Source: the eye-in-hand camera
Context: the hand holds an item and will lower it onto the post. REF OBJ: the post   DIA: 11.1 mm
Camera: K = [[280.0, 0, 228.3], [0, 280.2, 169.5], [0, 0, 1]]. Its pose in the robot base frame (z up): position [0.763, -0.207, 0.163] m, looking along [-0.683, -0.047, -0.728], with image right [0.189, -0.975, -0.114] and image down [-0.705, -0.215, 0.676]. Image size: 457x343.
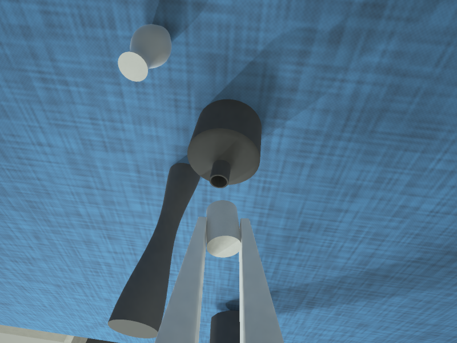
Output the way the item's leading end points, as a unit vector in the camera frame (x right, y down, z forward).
[-0.07, -0.62, 0.78]

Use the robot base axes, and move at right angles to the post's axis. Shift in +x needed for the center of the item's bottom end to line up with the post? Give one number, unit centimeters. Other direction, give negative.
-0.31

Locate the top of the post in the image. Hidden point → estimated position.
(218, 181)

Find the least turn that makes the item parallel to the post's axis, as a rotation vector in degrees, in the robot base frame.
[-9, -7, 0]

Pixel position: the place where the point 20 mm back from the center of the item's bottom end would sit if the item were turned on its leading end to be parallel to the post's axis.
(215, 245)

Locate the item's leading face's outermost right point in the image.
(236, 211)

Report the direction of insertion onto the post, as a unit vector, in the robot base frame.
[0.00, 0.00, -1.00]

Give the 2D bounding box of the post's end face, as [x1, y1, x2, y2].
[209, 174, 228, 188]

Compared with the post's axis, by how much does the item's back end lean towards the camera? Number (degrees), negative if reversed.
6.2

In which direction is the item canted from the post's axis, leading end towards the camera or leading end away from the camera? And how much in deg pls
Away, 6.2°

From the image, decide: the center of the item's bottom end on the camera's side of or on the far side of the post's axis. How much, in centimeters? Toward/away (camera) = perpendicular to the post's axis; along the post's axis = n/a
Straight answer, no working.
Camera's side, 0.29 cm

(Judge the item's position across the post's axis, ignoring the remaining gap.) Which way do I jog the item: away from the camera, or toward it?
away

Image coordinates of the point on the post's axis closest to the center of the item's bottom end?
(212, 212)

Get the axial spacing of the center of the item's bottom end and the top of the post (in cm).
2.24 cm

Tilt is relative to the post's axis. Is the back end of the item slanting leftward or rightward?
It slants rightward.

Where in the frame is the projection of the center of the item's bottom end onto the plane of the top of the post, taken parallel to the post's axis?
(227, 179)
